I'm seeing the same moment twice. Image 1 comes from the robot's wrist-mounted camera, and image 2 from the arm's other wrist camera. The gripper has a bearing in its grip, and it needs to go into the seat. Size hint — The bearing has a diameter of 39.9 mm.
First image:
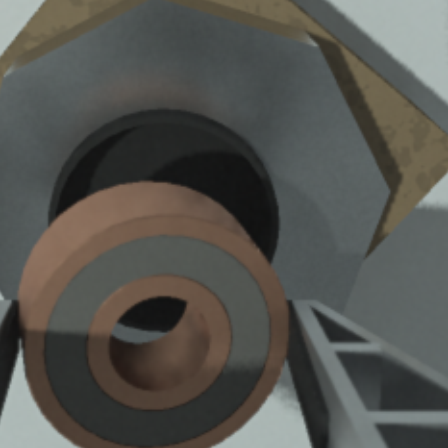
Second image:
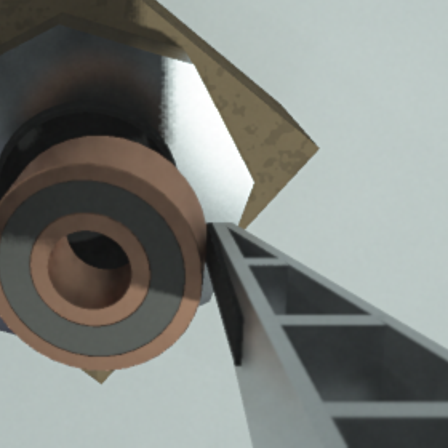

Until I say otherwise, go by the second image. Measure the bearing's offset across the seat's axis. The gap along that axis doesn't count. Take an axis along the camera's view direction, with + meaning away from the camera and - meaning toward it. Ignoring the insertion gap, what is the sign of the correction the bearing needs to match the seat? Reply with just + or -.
+
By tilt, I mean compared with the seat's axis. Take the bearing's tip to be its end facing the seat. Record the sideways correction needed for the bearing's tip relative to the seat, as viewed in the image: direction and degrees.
Left, 10°
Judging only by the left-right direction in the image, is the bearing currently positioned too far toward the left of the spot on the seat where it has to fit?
No
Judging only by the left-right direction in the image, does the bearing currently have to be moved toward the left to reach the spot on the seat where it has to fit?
Yes
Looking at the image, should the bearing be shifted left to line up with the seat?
Yes
